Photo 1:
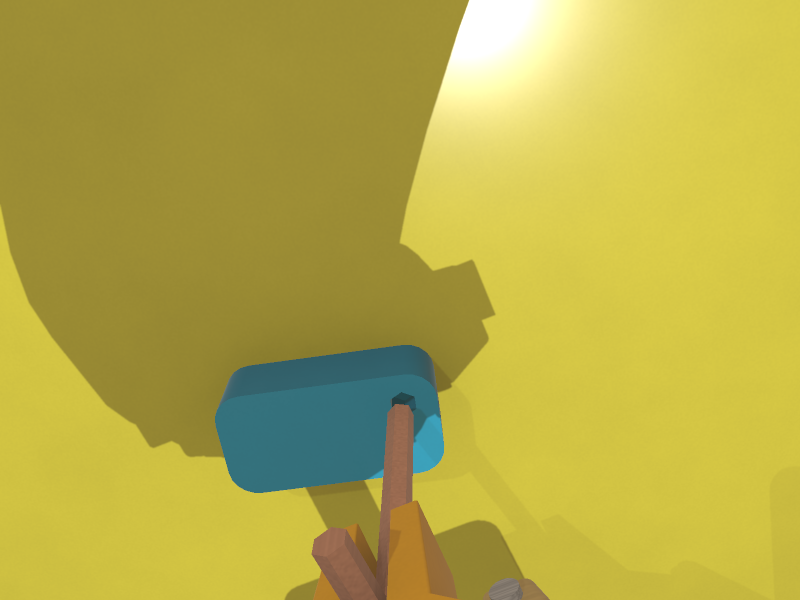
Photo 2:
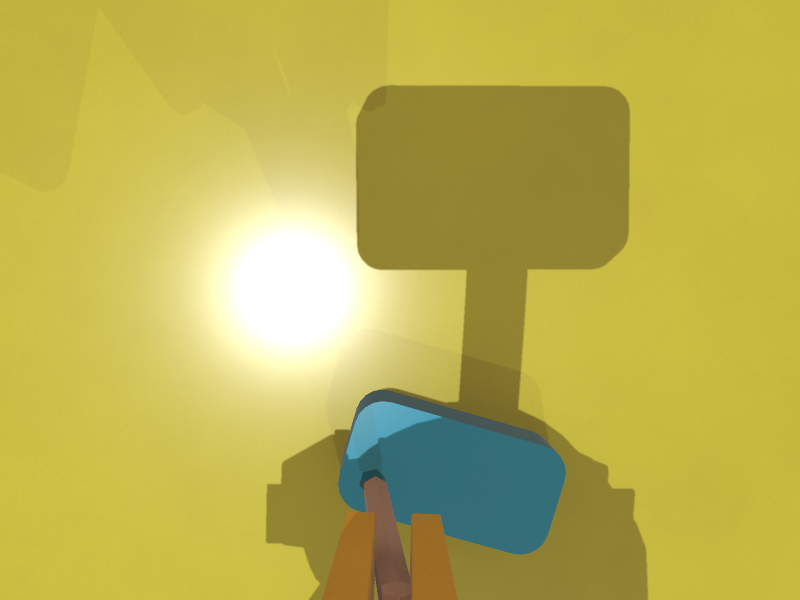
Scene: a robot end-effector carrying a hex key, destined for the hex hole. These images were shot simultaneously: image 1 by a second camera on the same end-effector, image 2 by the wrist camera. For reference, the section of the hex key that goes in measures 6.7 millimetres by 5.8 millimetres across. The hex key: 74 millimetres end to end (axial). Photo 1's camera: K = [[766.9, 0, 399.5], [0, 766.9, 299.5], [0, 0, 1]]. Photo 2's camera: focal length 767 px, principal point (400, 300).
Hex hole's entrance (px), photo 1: (403, 404)
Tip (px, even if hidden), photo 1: (400, 413)
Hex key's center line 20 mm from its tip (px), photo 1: (398, 461)
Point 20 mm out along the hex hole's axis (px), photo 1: (404, 448)
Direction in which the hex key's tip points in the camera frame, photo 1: [0.03, -0.43, 0.90]
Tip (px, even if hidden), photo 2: (375, 488)
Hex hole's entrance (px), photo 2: (372, 481)
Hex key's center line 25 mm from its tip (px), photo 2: (381, 519)
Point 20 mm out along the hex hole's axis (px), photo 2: (372, 507)
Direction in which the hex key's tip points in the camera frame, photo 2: [-0.09, -0.05, 1.00]
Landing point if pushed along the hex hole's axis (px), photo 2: (375, 483)
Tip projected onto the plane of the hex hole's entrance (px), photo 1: (400, 404)
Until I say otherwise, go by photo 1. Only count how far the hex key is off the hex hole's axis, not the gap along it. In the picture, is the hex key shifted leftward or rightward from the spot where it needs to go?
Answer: It's shifted leftward.
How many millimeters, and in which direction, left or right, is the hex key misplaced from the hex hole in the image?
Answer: 0.7 mm, left
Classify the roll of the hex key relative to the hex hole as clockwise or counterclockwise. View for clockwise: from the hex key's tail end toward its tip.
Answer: Counterclockwise
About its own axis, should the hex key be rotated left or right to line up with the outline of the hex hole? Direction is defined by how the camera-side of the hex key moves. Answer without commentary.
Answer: Right
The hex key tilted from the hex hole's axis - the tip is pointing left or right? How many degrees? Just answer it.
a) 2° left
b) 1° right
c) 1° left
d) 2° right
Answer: d
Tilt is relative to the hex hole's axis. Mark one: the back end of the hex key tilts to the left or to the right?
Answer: left
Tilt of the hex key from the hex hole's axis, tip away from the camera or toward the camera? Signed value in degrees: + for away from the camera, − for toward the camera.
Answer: -2
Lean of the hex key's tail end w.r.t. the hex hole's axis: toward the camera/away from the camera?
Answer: Away
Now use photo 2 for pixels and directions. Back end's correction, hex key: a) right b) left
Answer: b
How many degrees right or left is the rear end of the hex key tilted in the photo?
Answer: 3° right.
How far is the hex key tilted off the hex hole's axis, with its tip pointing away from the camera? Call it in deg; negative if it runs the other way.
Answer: 1
